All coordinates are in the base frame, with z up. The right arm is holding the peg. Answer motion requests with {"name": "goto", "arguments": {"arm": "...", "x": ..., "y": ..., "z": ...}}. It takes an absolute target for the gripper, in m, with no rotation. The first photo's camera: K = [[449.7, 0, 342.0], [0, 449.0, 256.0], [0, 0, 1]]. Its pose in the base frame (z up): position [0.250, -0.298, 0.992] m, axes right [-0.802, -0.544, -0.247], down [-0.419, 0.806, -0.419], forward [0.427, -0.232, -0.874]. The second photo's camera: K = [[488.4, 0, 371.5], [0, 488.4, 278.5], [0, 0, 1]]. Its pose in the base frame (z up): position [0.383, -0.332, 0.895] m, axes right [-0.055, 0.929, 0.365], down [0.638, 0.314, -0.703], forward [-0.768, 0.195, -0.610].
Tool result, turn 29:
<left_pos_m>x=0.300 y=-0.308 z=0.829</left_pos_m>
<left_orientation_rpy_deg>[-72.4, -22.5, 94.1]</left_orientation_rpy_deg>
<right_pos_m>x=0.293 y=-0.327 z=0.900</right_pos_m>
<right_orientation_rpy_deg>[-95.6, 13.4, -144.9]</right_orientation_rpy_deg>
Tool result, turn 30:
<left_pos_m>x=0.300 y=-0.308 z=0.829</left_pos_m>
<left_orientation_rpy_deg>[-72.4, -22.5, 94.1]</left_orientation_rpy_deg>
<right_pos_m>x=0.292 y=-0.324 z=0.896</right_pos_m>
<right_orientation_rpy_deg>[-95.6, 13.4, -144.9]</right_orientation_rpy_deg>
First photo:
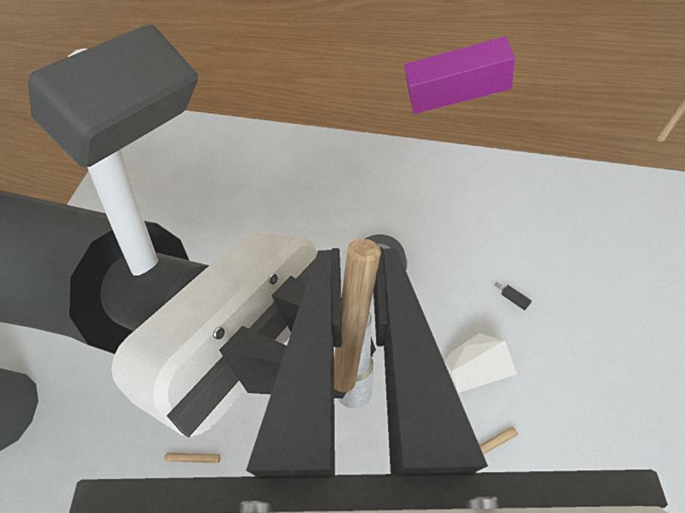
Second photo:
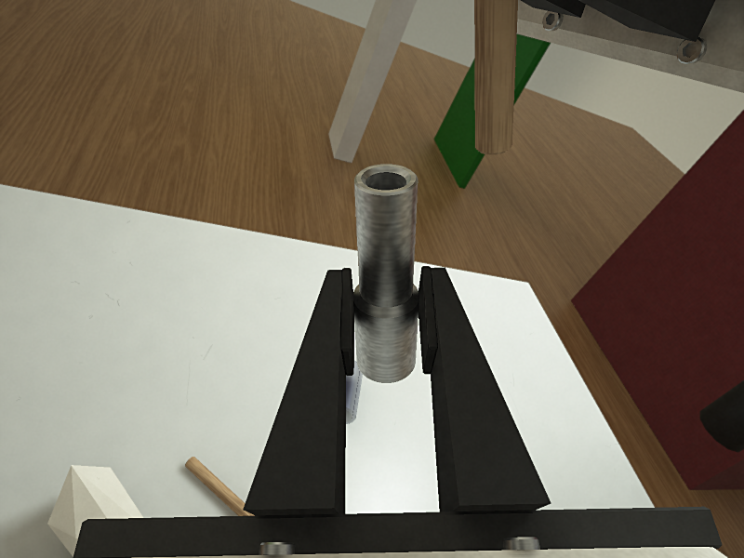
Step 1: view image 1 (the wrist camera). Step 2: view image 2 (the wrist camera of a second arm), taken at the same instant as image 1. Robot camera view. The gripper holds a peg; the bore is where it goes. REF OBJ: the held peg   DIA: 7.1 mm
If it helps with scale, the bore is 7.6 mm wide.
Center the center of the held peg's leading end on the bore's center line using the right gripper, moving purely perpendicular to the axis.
{"name": "goto", "arguments": {"arm": "right", "x": 0.303, "y": -0.343, "z": 0.888}}
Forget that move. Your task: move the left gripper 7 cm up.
{"name": "goto", "arguments": {"arm": "left", "x": 0.300, "y": -0.308, "z": 0.899}}
